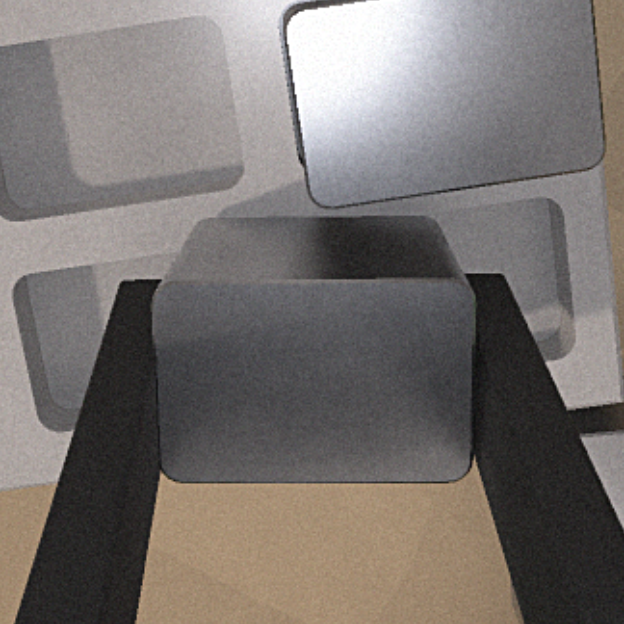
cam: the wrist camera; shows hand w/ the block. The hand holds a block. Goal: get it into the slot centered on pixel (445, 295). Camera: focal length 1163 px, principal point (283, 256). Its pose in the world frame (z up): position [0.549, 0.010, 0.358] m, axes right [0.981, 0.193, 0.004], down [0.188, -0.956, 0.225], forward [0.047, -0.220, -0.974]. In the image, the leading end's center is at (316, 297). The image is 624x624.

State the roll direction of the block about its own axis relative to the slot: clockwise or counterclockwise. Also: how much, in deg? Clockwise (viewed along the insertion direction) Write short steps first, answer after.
Across its leading end, its midline runs from (193, 298) to (440, 296)
Matched to the slot, that would run from (195, 314) to (439, 280)
So it's rolled about 8° clockwise
Final answer: Clockwise, 8 deg
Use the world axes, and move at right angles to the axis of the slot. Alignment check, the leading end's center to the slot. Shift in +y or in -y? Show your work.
Move right ≈ 16.5 mm, along [0.87, 0.50, 0.00]
Move away from the camera ≈ 6.3 mm, along [0.50, -0.87, 0.00]
y: 16.5 × 0.5 + 6.3 × -0.87 = 2.8 mm
Final answer: +y
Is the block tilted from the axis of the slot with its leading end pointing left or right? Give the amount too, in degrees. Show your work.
Leading end at (316, 297)
30 mm back along its center line: (314, 365)
If it were straight, that would be at (325, 369)
The difference has a component of 9.1 px left
At about 9.25 px/mm, that's 9.1 / 9.25 = 1.0 mm
Its back end leans asin(1.0 / 30) = 2° that way, so its leading end points right
Final answer: Right, 2 deg
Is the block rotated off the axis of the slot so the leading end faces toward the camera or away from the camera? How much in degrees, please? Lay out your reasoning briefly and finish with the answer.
If it were straight, the block would be seen about 15° from end-on
It's seen about 14° from end-on
Its back end leans 15 - 14 = 1° toward the camera, so its leading end points away from the camera
Final answer: Away, 1 deg
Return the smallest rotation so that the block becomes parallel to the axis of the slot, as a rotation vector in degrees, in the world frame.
[0, 2, 0]
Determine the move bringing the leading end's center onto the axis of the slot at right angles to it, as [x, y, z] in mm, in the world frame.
[17.4, 2.8, 0.0]
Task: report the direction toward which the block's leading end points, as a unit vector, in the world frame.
[0.04, -0.01, -1.00]
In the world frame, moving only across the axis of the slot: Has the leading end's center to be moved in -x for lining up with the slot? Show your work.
Move right ≈ 16.5 mm, along [0.87, 0.50, 0.00]
Move away from the camera ≈ 6.3 mm, along [0.50, -0.87, 0.00]
x: 16.5 × 0.87 + 6.3 × 0.5 = 17.5 mm
Final answer: No
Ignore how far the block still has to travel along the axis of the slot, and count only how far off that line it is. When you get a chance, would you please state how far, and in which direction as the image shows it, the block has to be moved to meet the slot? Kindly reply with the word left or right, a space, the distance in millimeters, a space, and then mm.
right 16.5 mm
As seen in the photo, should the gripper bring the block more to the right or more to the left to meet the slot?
It should bring it more to the right.
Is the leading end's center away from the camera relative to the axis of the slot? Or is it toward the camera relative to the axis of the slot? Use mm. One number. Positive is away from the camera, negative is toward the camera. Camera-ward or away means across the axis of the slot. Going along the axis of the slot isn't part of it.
-6.3
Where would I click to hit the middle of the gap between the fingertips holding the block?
(312, 327)
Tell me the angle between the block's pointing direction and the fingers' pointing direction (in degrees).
10 deg
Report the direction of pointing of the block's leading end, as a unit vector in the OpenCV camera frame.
[0.04, -0.21, 0.98]
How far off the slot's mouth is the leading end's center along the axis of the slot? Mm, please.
3.2 mm
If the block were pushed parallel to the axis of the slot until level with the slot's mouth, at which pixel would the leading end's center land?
(315, 291)
